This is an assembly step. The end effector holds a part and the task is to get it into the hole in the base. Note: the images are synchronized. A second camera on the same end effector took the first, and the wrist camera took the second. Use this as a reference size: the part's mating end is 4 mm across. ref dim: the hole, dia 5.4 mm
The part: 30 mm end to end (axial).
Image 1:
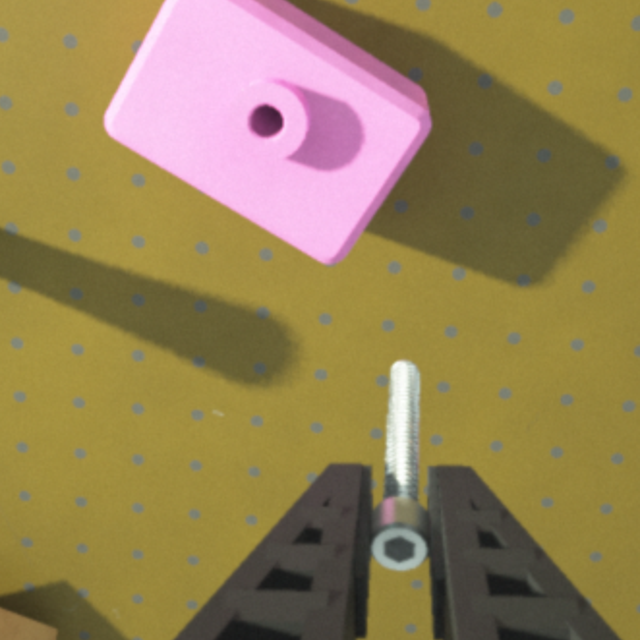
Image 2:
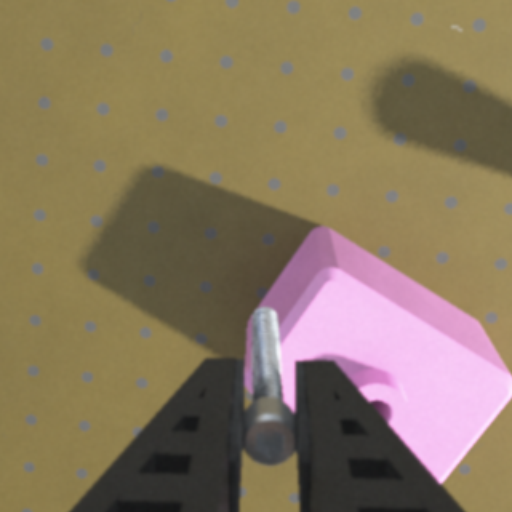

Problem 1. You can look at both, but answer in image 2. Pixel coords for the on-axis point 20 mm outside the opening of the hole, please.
[396, 492]

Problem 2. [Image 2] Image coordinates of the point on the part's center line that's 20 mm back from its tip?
[267, 390]

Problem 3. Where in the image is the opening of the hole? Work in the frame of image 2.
[376, 413]

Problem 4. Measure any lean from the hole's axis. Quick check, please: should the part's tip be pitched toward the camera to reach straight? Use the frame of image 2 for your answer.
Yes

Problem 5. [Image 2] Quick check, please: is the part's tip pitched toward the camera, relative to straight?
No

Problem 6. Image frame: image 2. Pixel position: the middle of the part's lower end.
[264, 318]

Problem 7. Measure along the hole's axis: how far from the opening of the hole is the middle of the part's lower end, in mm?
21.0 mm

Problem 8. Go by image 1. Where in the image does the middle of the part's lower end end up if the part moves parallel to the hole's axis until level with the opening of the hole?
[404, 304]

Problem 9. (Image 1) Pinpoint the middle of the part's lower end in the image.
[405, 372]

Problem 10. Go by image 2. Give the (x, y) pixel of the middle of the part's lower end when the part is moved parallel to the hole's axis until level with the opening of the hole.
[265, 261]

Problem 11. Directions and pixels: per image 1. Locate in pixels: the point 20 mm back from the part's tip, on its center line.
[401, 475]

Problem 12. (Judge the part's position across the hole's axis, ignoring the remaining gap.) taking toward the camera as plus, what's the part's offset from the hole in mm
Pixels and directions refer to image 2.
+33.8 mm

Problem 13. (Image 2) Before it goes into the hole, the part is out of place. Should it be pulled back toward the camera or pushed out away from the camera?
Pushed out

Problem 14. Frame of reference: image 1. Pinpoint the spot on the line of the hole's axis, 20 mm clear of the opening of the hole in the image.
[240, 154]

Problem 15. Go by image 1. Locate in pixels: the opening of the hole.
[266, 122]
